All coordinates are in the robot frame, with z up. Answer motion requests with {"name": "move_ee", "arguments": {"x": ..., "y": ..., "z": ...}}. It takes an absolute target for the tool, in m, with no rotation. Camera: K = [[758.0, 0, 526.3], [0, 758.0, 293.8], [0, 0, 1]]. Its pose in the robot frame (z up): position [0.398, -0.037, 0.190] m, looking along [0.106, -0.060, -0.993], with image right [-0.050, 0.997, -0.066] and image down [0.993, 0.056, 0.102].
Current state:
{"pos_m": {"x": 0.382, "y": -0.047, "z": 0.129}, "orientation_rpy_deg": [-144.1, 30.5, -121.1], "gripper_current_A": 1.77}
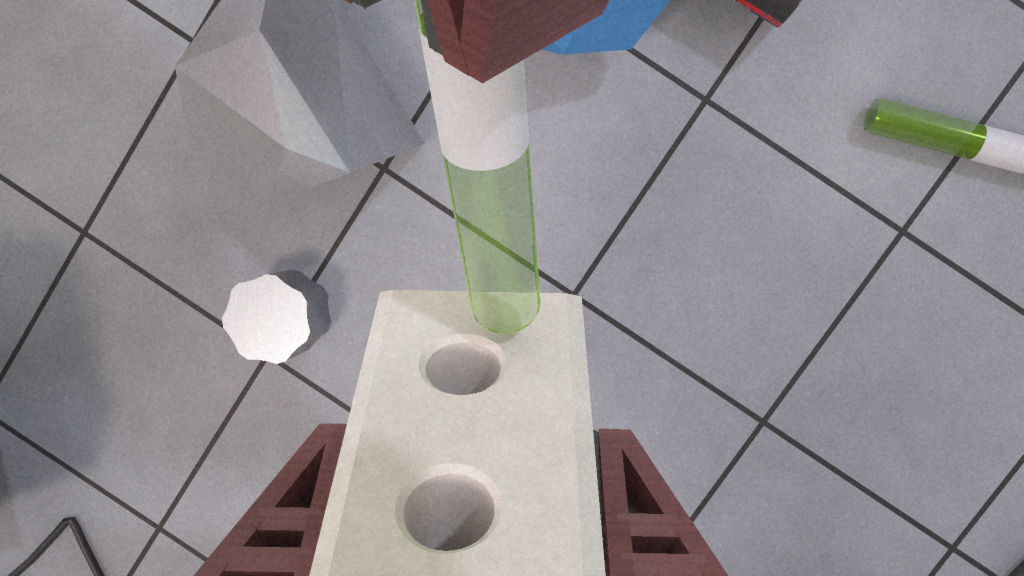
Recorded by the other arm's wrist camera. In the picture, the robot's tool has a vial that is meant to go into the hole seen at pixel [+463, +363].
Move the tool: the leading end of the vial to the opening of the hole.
{"name": "move_ee", "arguments": {"x": 0.388, "y": -0.052, "z": 0.132}}
